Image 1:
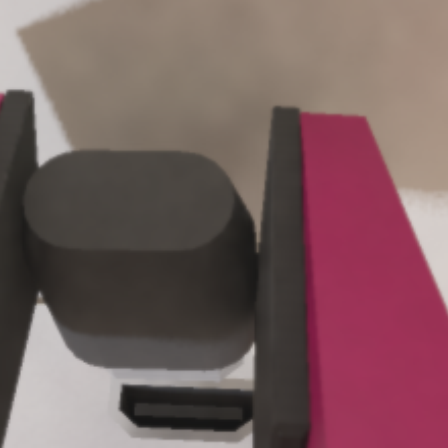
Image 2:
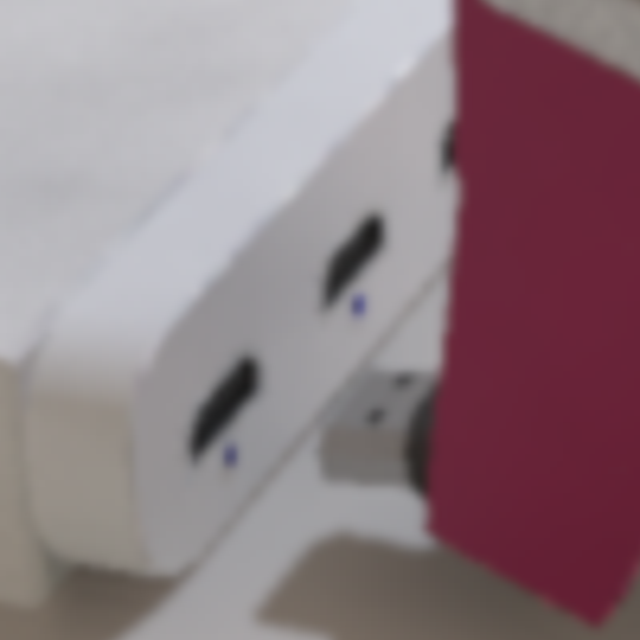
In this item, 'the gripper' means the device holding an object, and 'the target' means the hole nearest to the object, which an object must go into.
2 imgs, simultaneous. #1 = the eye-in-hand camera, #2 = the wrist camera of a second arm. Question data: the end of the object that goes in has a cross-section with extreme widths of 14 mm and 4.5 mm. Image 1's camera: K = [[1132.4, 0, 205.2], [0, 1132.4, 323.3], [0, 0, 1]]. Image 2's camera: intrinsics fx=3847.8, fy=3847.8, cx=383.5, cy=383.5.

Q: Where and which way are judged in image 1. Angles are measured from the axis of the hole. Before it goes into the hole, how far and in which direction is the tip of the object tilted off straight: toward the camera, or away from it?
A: 5.7° away from the camera

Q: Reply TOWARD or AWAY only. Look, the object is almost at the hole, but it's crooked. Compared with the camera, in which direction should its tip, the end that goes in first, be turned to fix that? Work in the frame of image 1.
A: TOWARD

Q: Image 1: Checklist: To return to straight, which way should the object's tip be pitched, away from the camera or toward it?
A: The tip should be pitched 5.7° toward the camera.

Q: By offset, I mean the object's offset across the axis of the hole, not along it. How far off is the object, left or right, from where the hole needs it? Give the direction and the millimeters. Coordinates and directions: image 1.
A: 0.9 mm left
